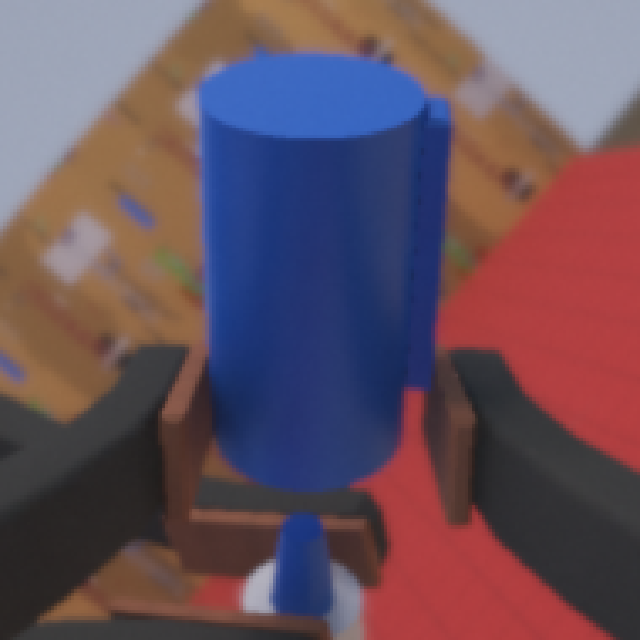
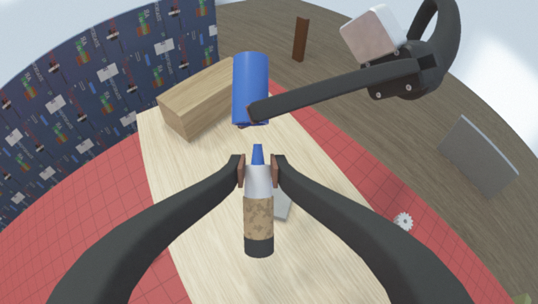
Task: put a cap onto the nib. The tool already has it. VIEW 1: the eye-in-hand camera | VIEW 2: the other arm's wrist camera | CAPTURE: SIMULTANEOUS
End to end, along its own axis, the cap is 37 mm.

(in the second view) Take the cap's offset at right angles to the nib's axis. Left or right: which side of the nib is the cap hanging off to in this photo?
left
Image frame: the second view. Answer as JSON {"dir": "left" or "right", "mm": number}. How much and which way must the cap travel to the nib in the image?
{"dir": "right", "mm": 3.9}
